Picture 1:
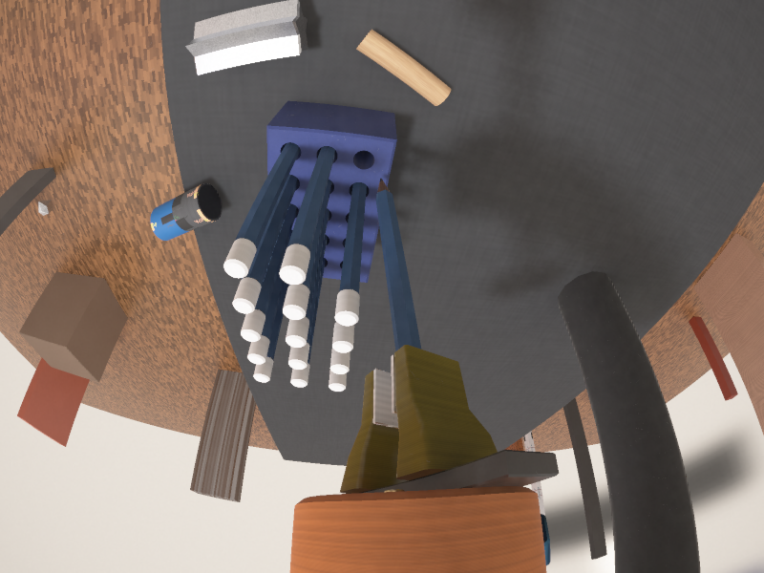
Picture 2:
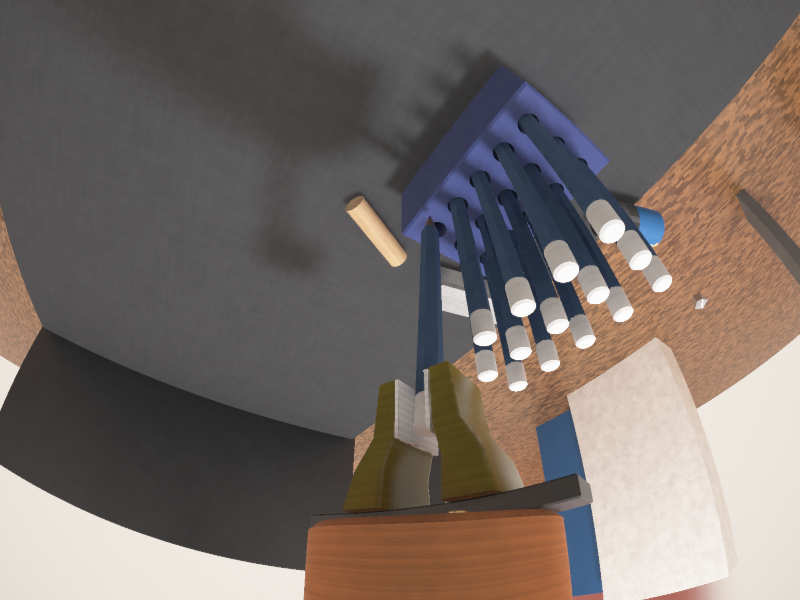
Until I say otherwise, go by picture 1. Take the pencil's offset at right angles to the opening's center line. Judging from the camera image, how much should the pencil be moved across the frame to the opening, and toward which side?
11 mm toward the left
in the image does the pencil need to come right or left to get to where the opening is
left
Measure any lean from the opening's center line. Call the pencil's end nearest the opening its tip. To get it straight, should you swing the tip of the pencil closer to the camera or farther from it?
farther
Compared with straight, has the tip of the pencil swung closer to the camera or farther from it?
closer
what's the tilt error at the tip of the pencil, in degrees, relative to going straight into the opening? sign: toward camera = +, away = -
+4°
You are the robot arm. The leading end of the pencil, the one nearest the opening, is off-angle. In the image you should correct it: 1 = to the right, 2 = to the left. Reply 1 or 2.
1
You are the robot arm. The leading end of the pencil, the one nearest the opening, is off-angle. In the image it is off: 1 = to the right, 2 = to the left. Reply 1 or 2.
2
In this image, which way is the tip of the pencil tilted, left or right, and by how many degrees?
Left, 6 degrees
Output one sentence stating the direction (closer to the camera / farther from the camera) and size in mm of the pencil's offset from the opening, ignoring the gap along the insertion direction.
The pencil is 10 mm farther from the camera.
